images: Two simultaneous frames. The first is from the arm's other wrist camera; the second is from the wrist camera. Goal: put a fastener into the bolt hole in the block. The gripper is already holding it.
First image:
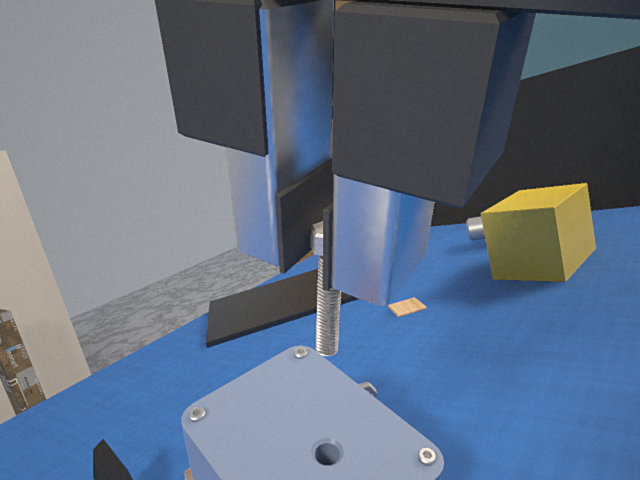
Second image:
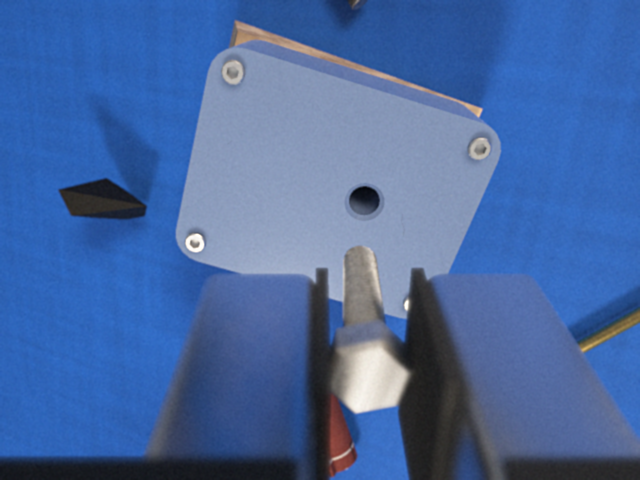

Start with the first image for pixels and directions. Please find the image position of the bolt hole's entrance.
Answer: (327, 451)
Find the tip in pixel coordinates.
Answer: (326, 349)
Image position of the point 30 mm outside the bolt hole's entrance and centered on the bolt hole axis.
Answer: (329, 376)
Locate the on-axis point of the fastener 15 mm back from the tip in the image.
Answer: (328, 301)
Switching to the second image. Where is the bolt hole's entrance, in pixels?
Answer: (364, 202)
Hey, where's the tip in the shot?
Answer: (359, 260)
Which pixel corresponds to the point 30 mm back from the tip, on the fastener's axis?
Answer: (366, 355)
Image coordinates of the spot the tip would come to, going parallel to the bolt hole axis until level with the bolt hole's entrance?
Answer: (355, 193)
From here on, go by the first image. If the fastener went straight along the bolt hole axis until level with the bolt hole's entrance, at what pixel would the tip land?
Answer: (324, 442)
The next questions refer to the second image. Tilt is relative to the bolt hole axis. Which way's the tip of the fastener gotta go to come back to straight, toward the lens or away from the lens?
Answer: Toward
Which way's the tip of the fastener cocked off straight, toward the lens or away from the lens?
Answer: Away
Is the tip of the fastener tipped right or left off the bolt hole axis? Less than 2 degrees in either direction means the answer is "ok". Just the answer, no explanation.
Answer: ok
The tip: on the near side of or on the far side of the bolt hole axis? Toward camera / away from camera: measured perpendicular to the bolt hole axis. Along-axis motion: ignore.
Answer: Near side
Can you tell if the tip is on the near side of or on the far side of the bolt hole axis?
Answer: Near side
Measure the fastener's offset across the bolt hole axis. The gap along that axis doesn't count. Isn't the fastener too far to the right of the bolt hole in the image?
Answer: No
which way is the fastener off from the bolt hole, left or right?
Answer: left
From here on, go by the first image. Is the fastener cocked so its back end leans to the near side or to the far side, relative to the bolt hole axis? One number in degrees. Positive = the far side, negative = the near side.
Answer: 2
